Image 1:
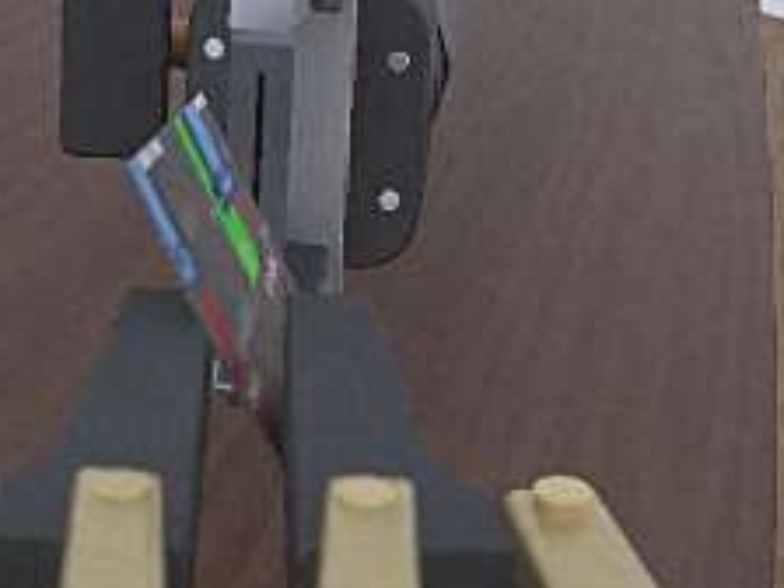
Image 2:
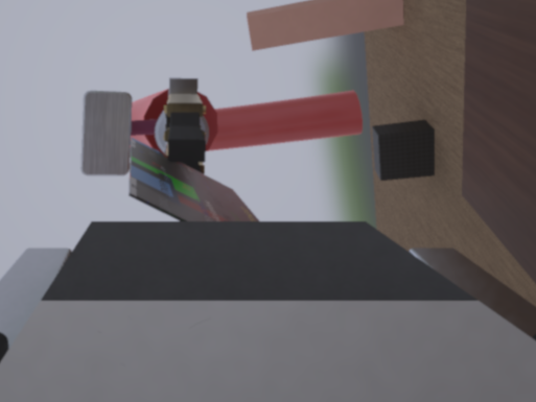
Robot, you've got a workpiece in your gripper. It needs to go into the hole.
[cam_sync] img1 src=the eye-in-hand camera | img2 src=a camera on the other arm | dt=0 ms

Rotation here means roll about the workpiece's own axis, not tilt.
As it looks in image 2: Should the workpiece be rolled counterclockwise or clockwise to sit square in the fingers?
counterclockwise
